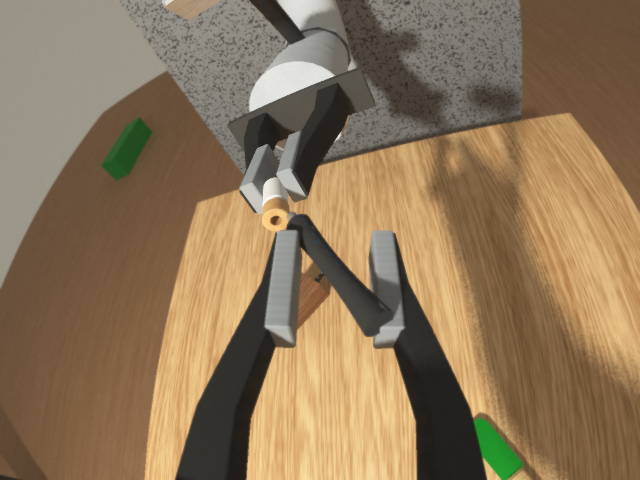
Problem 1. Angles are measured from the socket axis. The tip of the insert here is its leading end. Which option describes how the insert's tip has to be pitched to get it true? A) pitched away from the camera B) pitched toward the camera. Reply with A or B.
B
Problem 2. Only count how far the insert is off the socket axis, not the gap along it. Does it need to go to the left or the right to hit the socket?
left
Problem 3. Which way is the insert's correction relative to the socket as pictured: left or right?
Left
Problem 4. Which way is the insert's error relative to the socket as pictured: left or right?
Right
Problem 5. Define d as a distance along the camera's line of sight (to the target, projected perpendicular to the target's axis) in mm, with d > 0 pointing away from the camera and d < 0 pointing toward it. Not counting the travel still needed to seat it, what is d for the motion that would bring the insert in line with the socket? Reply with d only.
2.4
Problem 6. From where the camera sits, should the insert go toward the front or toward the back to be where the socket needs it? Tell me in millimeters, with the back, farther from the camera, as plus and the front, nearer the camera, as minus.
+2.4 mm
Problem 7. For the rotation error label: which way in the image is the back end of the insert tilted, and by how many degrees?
Right, 21°
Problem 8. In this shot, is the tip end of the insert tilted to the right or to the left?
It's tilted to the left.
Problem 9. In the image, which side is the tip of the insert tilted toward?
Left
